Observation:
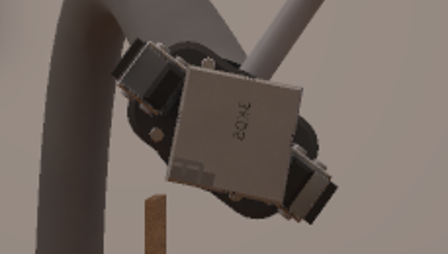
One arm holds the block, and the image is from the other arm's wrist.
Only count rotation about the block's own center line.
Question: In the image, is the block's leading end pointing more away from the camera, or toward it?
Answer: toward
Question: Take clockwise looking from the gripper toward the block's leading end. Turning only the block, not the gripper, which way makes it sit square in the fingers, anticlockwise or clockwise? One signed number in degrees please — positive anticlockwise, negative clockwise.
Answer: 25
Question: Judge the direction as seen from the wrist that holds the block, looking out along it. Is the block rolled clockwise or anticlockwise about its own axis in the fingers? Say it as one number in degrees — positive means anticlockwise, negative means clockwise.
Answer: -25
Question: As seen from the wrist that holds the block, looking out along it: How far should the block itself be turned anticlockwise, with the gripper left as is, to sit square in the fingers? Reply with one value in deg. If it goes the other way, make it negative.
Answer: 25
